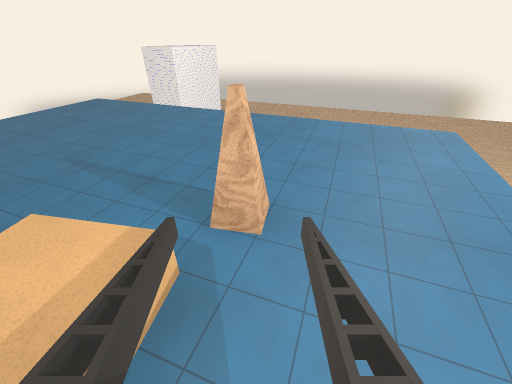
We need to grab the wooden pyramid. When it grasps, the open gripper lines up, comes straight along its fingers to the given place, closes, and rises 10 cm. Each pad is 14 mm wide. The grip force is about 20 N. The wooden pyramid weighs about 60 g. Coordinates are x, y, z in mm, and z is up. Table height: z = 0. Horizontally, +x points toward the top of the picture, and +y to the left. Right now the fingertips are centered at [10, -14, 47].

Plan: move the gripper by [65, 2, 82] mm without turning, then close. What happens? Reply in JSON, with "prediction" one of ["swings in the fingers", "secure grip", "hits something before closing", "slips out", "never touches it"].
{"prediction": "never touches it"}
